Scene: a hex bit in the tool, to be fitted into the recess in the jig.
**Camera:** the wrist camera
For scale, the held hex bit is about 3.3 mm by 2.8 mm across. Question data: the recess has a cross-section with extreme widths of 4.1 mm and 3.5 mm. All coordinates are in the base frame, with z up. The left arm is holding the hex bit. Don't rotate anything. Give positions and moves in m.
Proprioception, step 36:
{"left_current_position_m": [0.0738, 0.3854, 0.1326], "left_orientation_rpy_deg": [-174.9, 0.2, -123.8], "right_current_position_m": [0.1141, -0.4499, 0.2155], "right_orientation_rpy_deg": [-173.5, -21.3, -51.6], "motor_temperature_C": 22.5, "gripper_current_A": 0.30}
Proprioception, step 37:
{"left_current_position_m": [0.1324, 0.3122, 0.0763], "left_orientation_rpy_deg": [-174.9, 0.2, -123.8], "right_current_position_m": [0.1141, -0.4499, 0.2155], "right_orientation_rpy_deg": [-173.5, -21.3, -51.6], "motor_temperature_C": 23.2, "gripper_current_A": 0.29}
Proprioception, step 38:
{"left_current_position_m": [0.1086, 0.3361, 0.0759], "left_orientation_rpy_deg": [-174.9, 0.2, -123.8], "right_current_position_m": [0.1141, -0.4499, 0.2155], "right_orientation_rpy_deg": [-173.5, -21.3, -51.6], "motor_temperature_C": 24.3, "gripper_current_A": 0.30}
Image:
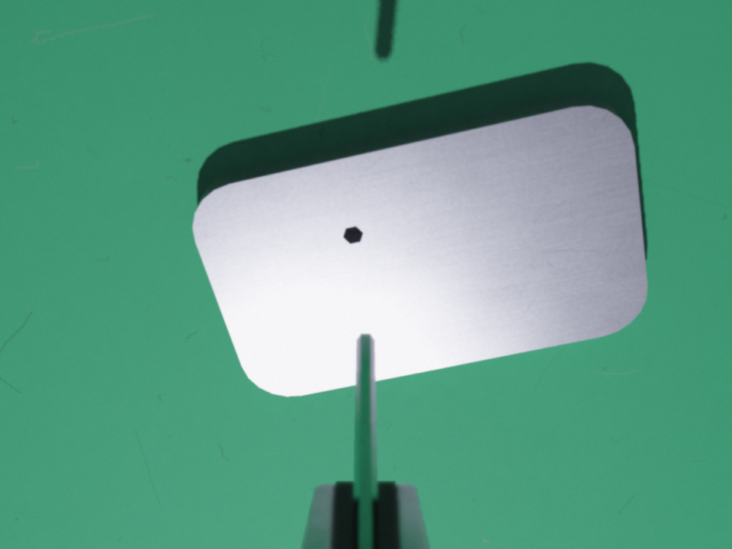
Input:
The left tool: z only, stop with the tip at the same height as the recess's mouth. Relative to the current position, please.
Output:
[0.0000, 0.0000, -0.0317]
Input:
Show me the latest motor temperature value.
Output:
24.3 C
